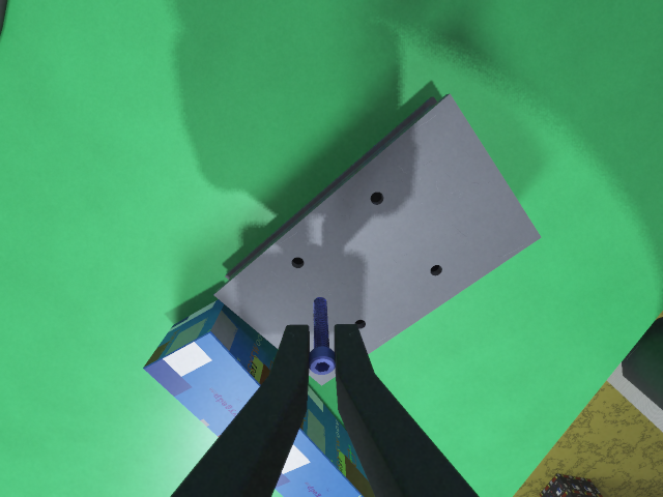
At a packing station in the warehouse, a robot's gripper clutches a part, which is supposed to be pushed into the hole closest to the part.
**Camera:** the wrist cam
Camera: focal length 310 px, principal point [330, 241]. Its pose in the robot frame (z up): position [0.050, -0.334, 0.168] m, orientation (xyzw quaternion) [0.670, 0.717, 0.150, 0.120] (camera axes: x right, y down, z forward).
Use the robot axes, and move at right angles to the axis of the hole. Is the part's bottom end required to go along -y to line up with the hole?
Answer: yes

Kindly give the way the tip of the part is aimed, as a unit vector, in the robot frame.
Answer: [-0.12, -0.03, -0.99]

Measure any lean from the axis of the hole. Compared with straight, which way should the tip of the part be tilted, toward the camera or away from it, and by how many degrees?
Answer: Away from the camera, 6.7°

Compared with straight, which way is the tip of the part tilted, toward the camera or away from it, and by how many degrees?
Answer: Toward the camera, 6.7°

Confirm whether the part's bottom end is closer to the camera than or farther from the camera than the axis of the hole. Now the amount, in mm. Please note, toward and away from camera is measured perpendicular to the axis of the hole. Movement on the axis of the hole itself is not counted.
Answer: 5.0 mm farther

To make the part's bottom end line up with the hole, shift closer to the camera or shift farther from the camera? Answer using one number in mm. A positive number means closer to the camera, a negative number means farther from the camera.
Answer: +5.0

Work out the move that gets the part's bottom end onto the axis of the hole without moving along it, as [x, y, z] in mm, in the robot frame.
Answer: [-5.2, -11.8, 0.0]

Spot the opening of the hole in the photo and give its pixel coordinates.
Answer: [297, 262]

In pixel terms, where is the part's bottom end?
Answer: [320, 301]

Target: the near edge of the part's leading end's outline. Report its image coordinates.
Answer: [320, 296]

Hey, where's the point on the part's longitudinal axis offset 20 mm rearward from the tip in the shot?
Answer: [321, 336]

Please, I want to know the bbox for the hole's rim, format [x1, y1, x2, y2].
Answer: [291, 257, 303, 268]

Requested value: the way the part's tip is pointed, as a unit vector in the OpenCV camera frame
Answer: [-0.05, -0.48, 0.87]

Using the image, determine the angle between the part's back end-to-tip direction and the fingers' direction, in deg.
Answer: 14.4

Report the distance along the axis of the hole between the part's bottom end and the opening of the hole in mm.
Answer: 27.1 mm

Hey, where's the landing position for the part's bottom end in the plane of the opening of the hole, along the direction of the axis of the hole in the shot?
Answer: [320, 273]

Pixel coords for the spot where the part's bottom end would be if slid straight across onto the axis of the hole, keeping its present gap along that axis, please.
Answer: [293, 290]

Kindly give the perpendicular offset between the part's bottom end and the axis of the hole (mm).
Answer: 12.9
